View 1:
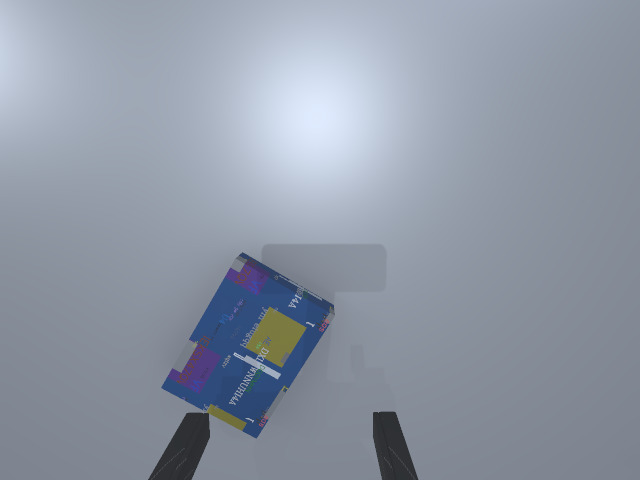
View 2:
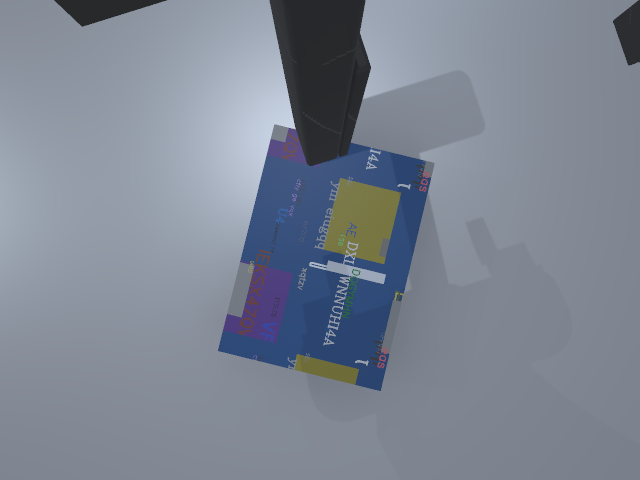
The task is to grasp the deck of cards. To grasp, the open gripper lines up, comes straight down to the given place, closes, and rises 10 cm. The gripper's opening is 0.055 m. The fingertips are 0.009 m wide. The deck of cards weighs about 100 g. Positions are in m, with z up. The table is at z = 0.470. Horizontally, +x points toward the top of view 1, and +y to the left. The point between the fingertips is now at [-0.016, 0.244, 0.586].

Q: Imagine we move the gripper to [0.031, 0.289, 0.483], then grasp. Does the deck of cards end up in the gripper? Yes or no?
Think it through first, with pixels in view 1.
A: Open fingertips: [185, 240] and [276, 239]
Their height above the table: 0.013 m
Way in: clear.
Between the pads: nothing. They close 0.006 m to the side of it.
Answer: No

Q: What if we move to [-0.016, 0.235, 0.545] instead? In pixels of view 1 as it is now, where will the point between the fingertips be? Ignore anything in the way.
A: [320, 363]

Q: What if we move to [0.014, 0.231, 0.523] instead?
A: [326, 284]

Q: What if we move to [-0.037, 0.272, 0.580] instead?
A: [218, 465]
